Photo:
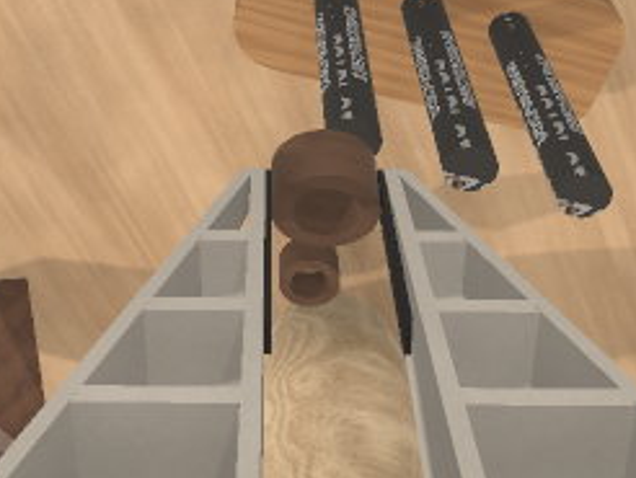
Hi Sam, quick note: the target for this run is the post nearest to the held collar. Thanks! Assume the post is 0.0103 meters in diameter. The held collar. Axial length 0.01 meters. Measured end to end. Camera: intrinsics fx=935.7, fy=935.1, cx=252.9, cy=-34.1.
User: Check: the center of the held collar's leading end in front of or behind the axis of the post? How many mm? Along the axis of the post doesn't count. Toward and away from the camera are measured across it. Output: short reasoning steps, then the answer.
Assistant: Leading end at (323, 164), post at (354, 141)
Gap along the axis ≈ 10.2 mm
Pushed straight on, it lands at (320, 129)
Its miss has a component of 15.2 px toward the viewer
Scale that way ≈ 4.48 px/mm
Offset = 15.2 / 4.48 = 3.4 mm
Final answer: in front, 3.4 mm
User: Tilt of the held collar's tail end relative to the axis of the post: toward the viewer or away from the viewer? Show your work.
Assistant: If it were straight, the held collar would be seen about 38° from end-on
It's seen about 48° from end-on
Its tail end leans 48 - 38 = 10° away from the viewer, so its leading end points toward the viewer
Final answer: away
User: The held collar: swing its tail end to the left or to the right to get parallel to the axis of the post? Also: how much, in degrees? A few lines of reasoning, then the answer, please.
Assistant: Leading end at (323, 164)
10 mm back along its center line: (325, 211)
If it were straight, that would be at (326, 203)
The difference has a component of 1.6 px to the left
At about 6.14 px/mm, that's 1.6 / 6.14 = 0.3 mm
Its tail end leans asin(0.3 / 10) = 2° that way, so its leading end points to the right
Final answer: right, 2°
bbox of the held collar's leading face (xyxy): [271, 128, 375, 199]
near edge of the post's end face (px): (351, 118)
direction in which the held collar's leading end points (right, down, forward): [0.02, -0.59, 0.81]
